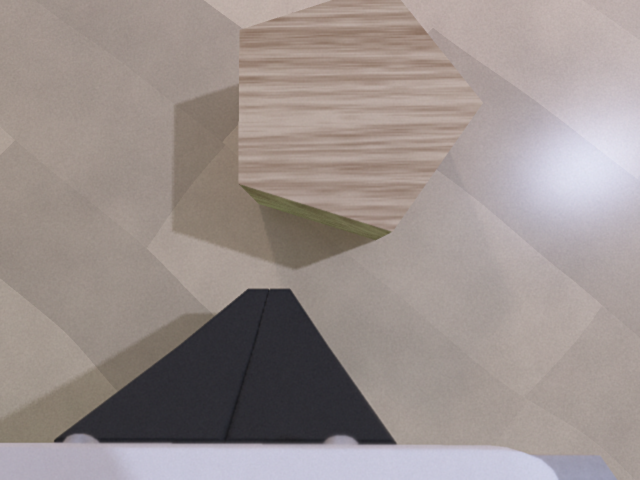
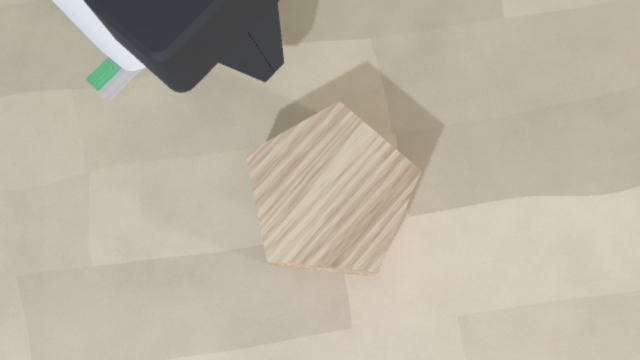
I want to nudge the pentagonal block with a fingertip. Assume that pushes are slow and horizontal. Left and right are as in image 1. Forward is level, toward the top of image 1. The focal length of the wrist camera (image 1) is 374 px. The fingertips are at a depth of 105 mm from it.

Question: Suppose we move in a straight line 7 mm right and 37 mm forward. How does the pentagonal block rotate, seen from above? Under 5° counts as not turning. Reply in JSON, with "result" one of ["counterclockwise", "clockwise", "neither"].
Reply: {"result": "clockwise"}
